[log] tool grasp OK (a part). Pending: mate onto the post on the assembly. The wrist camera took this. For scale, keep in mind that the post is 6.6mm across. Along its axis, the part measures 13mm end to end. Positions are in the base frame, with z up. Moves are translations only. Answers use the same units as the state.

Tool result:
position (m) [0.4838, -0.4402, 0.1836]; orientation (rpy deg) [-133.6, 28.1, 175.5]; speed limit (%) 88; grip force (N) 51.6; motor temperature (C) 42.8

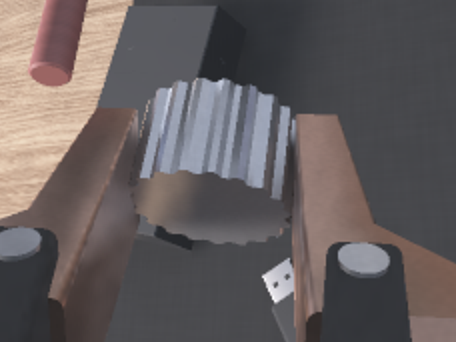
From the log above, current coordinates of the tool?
[0.4838, -0.4402, 0.1836]
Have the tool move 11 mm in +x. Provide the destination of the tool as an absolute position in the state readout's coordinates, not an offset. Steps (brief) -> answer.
Now at [0.4838, -0.4402, 0.1836]
Move by [0.0110, 0.0000, 0.0000]
x: 0.4838 + 0.0110 = 0.4948
y: -0.4402 + 0.0000 = -0.4402
z: 0.1836 + 0.0000 = 0.1836
Answer: [0.4948, -0.4402, 0.1836]
